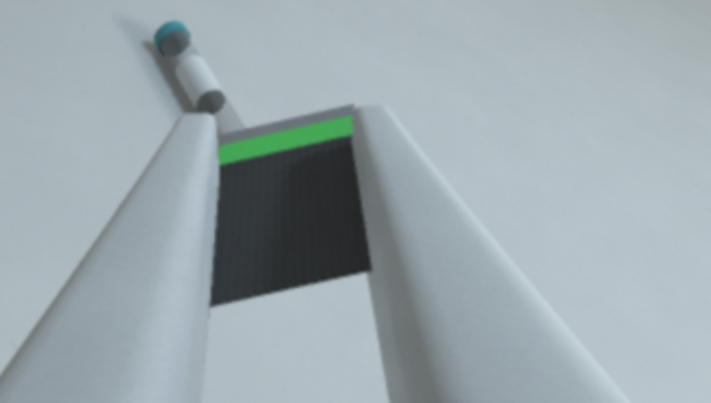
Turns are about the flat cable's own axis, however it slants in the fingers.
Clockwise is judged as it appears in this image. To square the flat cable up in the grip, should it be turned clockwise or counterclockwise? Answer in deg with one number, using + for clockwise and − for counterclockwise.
12

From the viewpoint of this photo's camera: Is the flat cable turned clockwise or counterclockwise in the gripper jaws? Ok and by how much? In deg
Counterclockwise, 12°
